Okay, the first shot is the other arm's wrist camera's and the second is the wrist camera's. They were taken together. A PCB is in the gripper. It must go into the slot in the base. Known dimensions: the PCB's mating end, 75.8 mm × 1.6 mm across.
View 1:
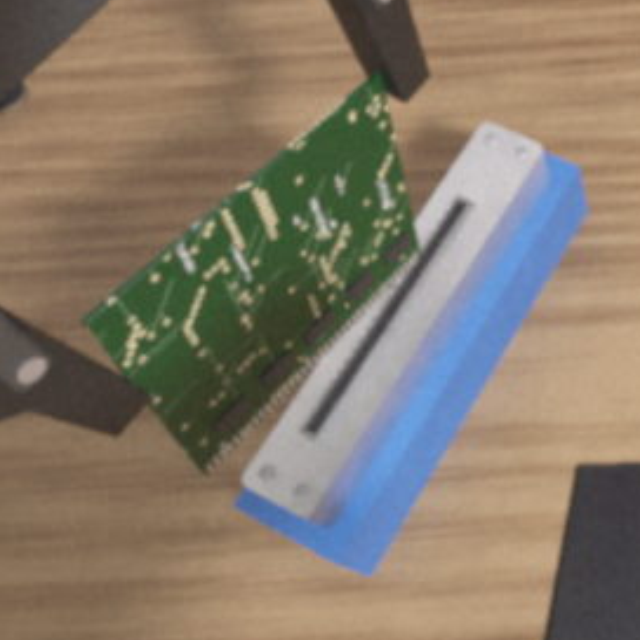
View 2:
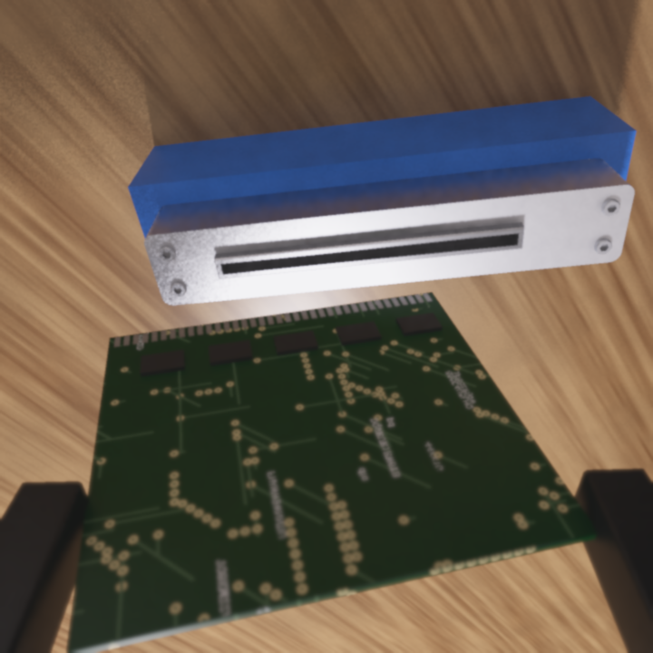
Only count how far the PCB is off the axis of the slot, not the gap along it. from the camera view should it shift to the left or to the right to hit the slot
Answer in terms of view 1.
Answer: to the right
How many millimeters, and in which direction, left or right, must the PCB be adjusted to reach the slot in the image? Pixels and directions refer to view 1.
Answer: 8.9 mm, right
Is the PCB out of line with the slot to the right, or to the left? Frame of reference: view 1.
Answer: left
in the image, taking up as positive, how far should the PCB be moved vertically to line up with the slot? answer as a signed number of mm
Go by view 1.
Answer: +20.8 mm
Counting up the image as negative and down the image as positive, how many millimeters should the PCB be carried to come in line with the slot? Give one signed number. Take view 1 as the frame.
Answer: -20.8 mm
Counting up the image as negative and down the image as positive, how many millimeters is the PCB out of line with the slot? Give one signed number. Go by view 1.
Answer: +20.8 mm
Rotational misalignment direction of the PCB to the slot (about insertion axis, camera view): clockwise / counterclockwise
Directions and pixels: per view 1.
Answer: clockwise
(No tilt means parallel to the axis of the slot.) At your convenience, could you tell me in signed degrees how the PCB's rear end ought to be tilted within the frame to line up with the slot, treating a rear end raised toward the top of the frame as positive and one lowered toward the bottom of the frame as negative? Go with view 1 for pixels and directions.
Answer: -11°
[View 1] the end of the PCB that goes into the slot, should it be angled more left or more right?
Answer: right
